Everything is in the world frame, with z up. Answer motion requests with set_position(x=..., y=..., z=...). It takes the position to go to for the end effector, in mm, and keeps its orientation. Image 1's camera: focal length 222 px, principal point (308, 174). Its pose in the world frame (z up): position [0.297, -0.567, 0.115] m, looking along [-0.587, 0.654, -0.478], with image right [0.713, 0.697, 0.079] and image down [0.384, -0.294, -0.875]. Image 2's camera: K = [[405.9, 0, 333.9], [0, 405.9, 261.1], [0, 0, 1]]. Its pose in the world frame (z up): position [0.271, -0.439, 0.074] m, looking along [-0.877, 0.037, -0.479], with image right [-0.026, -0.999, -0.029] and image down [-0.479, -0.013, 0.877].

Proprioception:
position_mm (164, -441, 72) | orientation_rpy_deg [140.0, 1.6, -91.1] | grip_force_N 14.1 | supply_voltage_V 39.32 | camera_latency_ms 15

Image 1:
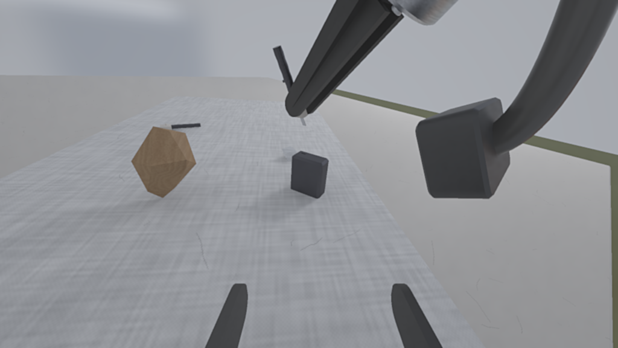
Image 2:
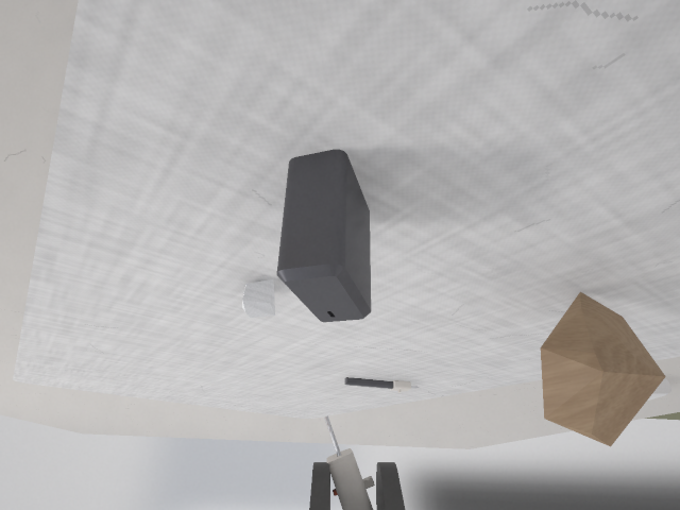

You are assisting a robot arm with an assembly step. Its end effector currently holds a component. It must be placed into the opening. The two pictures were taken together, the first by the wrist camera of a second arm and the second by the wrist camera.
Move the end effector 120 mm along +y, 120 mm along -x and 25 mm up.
set_position(x=44, y=-321, z=97)

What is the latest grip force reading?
14.1 N
